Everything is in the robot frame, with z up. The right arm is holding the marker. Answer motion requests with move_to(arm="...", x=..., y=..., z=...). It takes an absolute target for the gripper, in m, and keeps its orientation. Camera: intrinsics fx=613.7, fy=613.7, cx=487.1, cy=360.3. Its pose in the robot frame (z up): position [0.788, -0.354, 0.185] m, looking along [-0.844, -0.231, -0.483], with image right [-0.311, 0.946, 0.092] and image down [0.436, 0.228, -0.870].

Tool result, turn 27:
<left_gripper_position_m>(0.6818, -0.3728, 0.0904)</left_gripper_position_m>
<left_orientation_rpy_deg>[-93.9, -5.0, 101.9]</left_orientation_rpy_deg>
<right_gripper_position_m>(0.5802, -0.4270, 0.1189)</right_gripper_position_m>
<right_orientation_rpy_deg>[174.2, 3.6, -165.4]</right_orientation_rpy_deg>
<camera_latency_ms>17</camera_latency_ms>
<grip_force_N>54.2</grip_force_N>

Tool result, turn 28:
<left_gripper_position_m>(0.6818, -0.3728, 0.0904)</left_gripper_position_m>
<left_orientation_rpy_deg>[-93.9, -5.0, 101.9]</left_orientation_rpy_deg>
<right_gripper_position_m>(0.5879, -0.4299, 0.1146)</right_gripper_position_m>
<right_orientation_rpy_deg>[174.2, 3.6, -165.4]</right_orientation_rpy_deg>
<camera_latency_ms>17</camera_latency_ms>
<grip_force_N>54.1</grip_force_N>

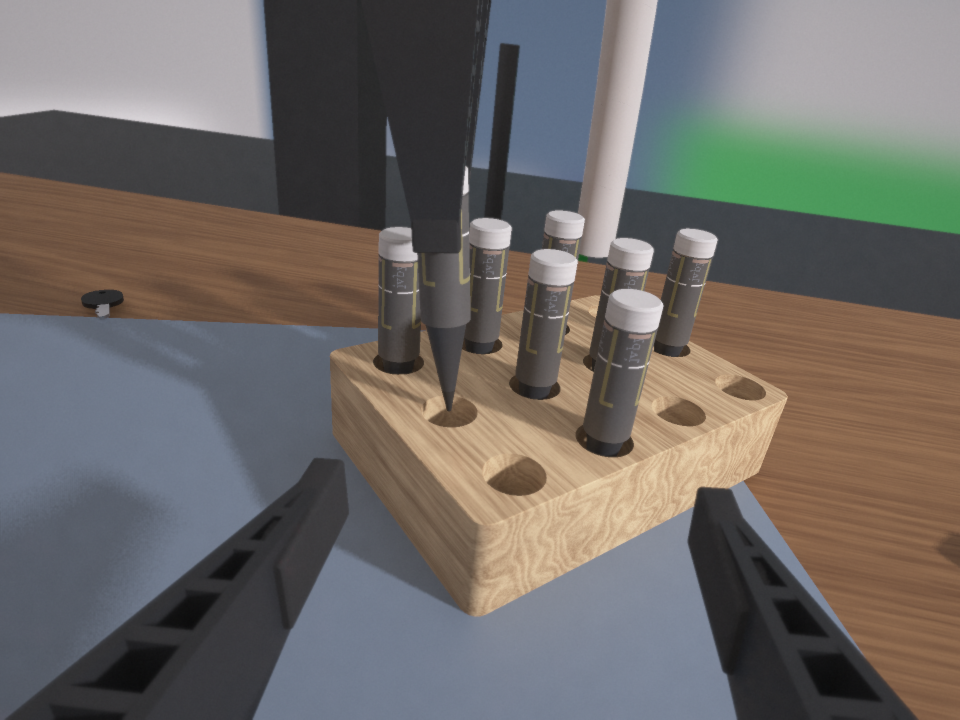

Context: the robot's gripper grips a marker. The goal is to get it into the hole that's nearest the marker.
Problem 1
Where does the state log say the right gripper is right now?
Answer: (0.5879, -0.4299, 0.1146)
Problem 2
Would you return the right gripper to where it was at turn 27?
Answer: move_to(arm="right", x=0.5802, y=-0.4270, z=0.1189)
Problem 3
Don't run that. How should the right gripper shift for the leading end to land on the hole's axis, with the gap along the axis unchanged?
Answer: move_to(arm="right", x=0.5867, y=-0.4302, z=0.1146)
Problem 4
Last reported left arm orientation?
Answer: [-93.9, -5.0, 101.9]
